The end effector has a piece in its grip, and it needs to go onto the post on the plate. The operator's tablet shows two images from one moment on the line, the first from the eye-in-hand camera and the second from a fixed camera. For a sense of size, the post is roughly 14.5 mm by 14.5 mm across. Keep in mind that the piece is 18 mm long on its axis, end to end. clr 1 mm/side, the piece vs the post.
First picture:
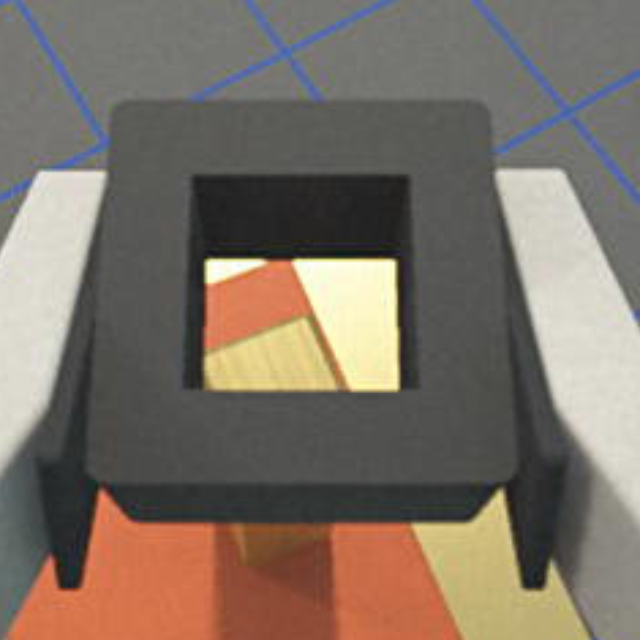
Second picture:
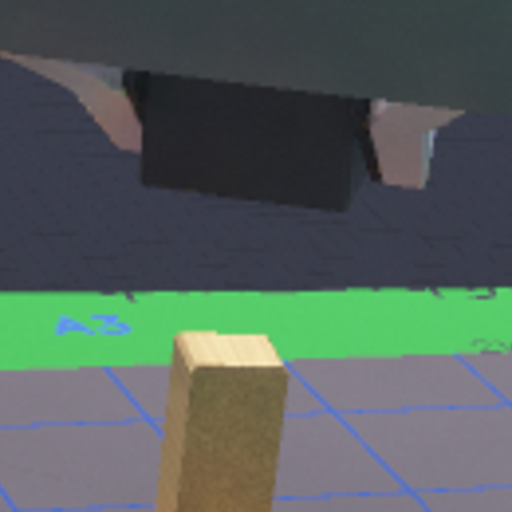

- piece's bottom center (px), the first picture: [300, 350]
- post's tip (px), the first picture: [275, 388]
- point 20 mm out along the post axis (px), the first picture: [277, 327]
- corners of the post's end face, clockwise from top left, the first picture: [201, 358], [306, 318], [350, 419], [243, 463]
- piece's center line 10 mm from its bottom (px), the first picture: [300, 313]
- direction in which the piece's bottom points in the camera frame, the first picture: [0.01, 0.41, 0.91]
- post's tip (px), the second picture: [231, 349]
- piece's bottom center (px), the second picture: [261, 166]
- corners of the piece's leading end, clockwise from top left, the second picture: [182, 122], [381, 147], [347, 214], [136, 186]
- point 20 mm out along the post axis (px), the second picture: [247, 217]
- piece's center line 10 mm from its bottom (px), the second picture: [268, 96]
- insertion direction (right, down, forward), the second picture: [-0.08, 0.85, 0.52]
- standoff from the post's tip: 29.4 mm
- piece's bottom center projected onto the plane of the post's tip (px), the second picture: [237, 364]
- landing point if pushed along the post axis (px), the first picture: [293, 436]
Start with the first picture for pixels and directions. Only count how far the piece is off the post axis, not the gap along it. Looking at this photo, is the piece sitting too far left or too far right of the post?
It's sitting too far right.
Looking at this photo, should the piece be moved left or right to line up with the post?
It should be moved left.
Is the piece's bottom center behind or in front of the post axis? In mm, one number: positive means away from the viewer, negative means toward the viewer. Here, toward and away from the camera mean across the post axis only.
-5.3
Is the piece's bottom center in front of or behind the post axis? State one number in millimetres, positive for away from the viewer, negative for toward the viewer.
-5.3
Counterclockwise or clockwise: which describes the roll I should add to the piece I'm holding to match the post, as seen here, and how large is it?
Counterclockwise, 23°.
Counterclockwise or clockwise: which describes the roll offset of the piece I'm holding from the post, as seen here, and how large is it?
Clockwise, 23°.
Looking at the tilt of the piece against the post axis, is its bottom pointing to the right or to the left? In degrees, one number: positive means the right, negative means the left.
1
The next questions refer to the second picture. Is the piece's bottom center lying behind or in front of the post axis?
in front
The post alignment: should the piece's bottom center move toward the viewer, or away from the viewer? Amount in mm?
5.6 mm away
